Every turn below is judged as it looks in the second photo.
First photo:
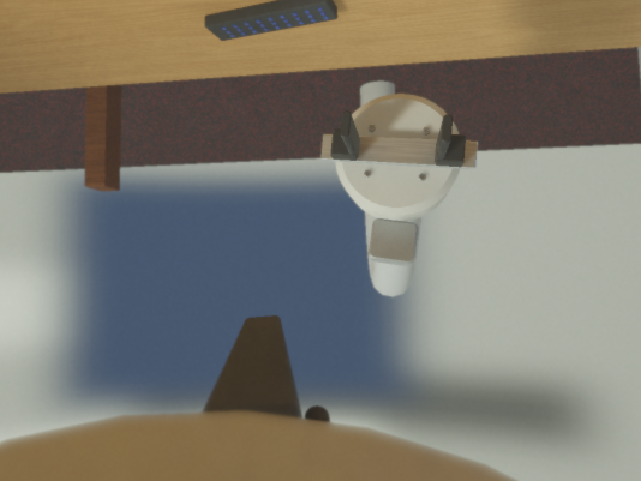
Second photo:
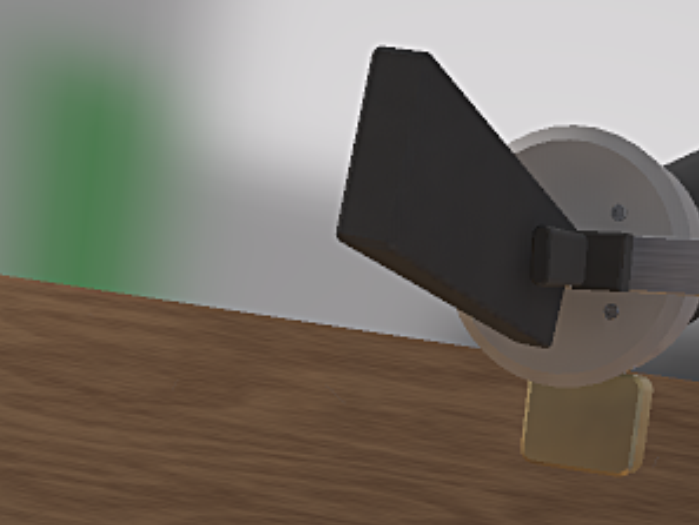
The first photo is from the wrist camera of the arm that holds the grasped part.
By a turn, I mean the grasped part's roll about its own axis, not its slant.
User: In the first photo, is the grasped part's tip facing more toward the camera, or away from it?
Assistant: away
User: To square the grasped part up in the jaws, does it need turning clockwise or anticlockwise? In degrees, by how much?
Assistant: 6.9 degrees anticlockwise
